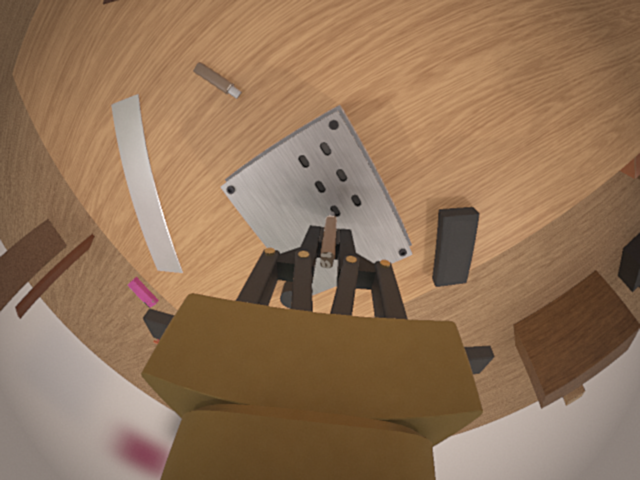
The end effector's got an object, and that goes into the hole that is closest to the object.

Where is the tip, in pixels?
(331, 216)
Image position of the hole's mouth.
(335, 211)
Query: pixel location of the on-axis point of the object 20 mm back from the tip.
(330, 232)
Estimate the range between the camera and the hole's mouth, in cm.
15.8 cm
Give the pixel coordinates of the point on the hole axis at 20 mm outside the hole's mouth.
(334, 226)
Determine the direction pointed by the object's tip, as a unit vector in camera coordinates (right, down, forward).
[0.08, -0.52, 0.85]
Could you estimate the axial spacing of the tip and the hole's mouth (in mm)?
0.2 mm
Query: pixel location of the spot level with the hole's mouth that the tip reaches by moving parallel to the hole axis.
(331, 216)
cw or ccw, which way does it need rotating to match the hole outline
ccw
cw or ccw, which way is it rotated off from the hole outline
cw
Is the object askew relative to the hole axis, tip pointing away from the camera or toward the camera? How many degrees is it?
0°
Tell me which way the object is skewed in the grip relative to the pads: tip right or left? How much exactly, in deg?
0°
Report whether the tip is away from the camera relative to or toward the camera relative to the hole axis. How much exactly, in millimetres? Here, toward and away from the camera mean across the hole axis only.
Away, 3.7 mm
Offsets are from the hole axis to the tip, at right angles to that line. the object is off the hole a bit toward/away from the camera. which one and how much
away, 3.7 mm
